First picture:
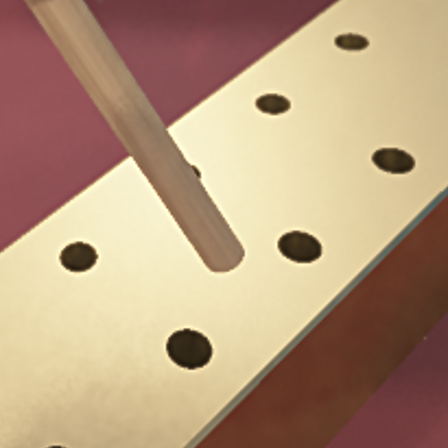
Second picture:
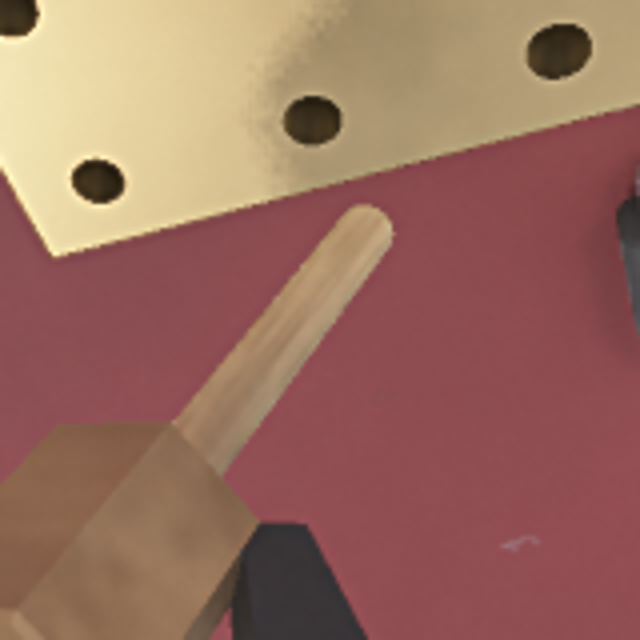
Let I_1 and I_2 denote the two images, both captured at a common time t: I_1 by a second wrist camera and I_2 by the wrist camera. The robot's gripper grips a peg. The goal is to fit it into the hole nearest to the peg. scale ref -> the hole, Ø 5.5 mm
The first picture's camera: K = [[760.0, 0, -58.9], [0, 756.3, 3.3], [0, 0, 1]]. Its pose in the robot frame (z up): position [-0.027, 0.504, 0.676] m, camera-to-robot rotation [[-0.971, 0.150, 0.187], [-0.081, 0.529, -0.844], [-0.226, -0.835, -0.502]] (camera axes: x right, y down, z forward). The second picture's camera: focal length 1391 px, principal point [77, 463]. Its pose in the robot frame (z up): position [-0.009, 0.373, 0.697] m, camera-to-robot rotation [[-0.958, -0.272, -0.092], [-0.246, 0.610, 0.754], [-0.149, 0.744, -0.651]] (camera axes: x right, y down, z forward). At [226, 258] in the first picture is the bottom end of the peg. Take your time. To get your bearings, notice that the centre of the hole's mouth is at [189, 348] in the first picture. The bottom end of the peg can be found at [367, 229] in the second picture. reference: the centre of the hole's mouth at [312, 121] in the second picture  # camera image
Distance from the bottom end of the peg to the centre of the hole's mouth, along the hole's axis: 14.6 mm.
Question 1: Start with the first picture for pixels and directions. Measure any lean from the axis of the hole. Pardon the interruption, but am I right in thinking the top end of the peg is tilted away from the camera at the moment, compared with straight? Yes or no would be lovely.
Yes
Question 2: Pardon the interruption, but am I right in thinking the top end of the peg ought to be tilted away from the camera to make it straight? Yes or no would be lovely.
No
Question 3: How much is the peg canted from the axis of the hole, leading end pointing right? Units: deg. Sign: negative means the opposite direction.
22
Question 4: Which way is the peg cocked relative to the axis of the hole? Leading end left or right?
right
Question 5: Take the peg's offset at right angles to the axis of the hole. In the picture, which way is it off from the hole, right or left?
right
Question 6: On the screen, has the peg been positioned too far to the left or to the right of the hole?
It has been positioned too far to the right.
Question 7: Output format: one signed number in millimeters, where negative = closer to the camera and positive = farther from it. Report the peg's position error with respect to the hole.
2
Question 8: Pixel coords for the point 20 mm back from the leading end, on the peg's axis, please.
[142, 132]
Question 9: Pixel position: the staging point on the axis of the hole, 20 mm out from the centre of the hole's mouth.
[177, 238]
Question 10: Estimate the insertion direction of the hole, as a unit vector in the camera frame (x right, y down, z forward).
[0.23, 0.83, 0.50]
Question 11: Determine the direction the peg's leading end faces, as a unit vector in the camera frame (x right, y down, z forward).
[0.56, 0.77, 0.31]
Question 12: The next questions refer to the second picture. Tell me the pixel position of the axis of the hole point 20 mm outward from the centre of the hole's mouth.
[303, 262]
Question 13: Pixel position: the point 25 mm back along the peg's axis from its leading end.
[258, 369]
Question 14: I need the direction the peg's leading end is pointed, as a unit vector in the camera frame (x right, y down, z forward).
[0.46, -0.53, 0.71]
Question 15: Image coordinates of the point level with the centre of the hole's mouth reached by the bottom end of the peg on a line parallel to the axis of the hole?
[369, 128]
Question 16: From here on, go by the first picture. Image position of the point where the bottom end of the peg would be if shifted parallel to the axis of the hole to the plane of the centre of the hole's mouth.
[230, 337]
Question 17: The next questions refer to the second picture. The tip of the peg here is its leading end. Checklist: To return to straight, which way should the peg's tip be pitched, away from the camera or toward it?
The tip should be pitched 14° toward the camera.
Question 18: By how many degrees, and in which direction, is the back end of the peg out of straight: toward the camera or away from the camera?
14°, toward the camera
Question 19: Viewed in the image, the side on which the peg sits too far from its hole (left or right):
Right
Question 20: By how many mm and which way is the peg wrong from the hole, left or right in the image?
5 mm right
